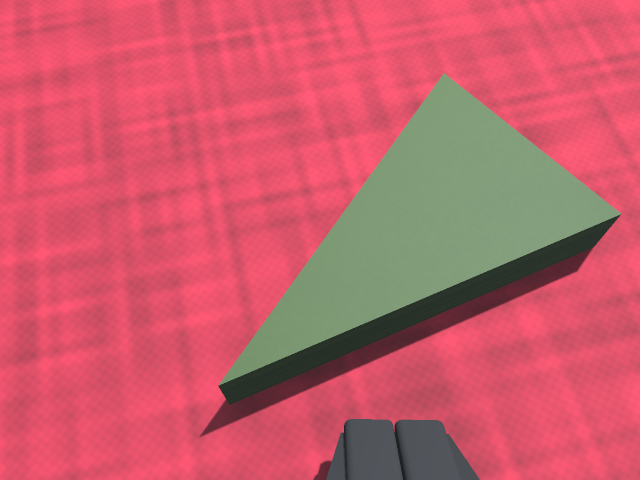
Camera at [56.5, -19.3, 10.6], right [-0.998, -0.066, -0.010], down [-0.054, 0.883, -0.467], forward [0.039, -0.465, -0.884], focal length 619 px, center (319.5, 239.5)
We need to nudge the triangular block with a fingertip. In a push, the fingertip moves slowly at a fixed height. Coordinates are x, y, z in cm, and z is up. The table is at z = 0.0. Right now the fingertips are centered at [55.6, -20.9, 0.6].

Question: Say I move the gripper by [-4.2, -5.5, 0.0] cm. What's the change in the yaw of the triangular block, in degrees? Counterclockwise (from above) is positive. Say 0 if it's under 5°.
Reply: 19

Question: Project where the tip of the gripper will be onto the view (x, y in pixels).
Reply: [613, 170]

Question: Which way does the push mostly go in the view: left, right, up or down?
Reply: up

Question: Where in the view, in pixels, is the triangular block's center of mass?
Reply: [431, 227]
